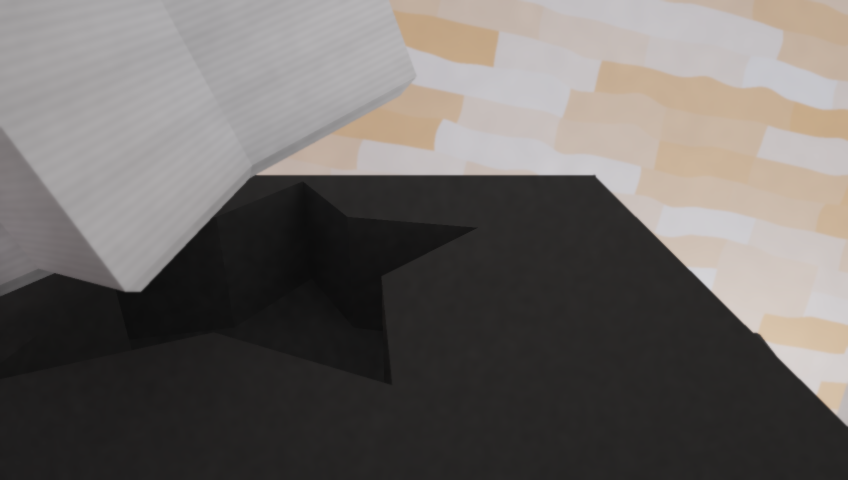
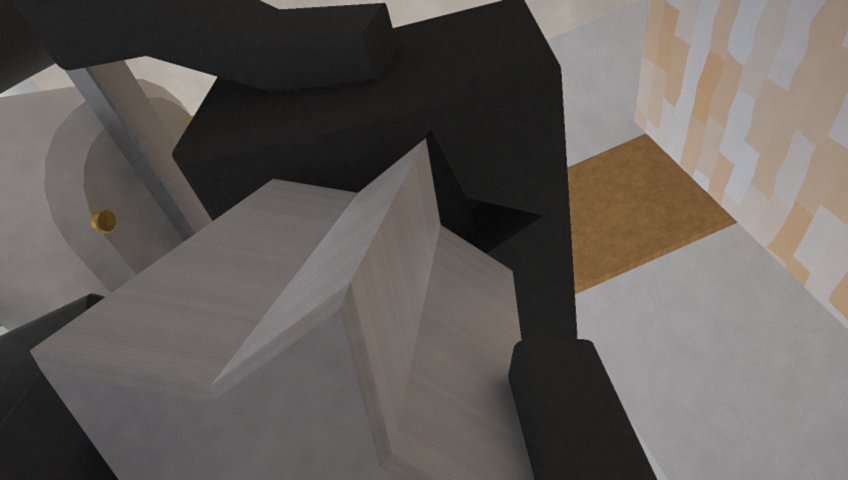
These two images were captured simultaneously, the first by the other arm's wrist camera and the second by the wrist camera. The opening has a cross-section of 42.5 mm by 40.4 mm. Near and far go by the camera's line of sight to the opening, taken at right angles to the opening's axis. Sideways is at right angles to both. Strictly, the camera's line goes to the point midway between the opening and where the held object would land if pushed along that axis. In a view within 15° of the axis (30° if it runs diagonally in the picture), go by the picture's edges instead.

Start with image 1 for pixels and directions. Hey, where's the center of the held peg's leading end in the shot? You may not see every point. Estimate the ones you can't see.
(165, 191)
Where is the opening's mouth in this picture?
(258, 256)
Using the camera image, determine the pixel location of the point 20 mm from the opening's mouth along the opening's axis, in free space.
(227, 25)
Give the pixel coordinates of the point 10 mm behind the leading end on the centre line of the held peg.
(84, 66)
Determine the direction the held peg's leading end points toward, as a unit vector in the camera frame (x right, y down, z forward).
[0.36, 0.82, 0.44]
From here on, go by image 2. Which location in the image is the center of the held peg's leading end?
(381, 258)
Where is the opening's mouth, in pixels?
(418, 239)
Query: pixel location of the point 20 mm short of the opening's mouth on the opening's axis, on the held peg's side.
(421, 326)
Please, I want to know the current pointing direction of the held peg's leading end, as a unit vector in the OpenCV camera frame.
[0.12, -0.36, 0.92]
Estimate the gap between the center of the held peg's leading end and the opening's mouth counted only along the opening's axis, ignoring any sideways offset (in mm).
8.4 mm
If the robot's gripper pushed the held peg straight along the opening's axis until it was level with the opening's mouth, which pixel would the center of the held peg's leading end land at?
(382, 225)
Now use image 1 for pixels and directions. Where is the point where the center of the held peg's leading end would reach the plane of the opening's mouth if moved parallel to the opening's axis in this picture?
(184, 285)
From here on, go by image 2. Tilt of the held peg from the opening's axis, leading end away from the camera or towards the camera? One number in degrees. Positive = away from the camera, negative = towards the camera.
20
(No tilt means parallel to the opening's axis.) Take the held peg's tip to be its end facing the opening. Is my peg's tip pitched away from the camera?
Yes.
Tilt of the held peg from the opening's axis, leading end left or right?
right
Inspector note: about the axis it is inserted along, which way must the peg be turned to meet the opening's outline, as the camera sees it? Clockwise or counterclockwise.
counterclockwise
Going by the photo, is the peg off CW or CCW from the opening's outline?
It's off 15° CW.
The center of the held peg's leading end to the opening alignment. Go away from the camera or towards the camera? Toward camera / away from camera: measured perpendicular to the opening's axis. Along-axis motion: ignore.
away
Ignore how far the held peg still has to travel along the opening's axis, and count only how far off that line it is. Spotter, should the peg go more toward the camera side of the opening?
No
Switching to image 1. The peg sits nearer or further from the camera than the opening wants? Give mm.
Nearer, 3.2 mm.
